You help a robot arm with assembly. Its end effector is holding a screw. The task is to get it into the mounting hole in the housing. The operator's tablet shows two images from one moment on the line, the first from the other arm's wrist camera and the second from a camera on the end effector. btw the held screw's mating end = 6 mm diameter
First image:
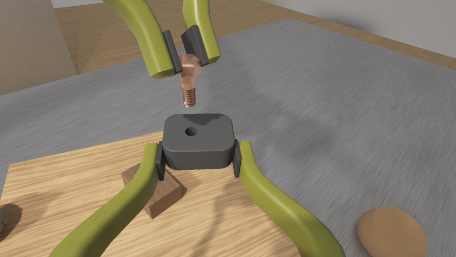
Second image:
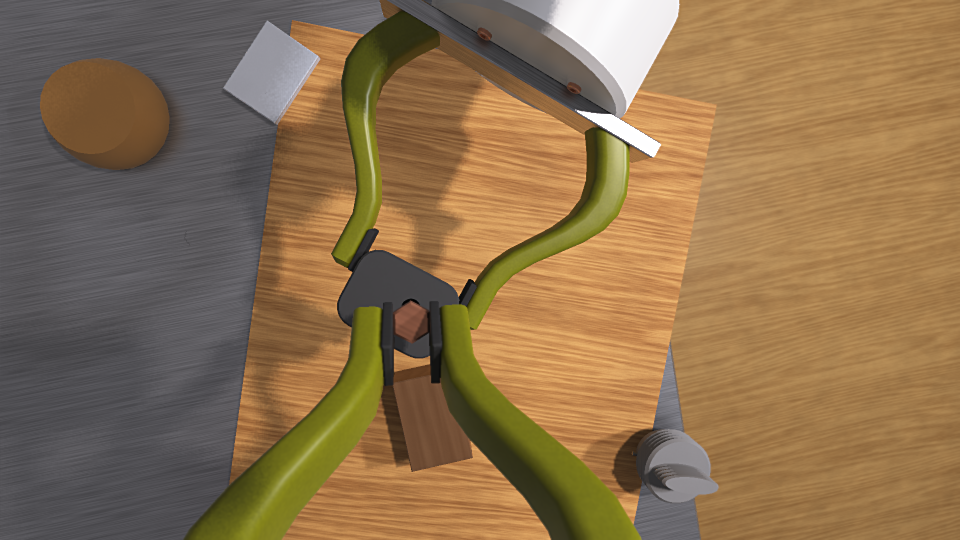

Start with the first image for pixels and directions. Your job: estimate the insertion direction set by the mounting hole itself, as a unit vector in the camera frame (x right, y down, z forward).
[-0.07, 0.70, 0.71]
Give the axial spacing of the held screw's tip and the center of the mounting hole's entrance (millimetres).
19 mm
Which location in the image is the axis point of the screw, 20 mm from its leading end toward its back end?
(187, 66)
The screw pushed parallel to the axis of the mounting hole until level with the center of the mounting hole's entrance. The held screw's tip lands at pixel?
(190, 131)
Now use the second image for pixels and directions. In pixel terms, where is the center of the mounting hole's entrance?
(410, 308)
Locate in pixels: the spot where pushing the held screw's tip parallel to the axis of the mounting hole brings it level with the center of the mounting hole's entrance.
(411, 308)
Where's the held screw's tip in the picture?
(411, 314)
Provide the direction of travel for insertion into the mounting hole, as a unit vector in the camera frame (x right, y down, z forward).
[-0.13, -0.01, 0.99]
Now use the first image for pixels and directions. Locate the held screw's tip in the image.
(189, 103)
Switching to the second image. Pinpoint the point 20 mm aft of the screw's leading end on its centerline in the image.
(411, 321)
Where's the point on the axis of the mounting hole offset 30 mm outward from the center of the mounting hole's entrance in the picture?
(410, 317)
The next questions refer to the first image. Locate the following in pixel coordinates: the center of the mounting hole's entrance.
(191, 131)
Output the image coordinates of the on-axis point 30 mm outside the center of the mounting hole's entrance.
(189, 84)
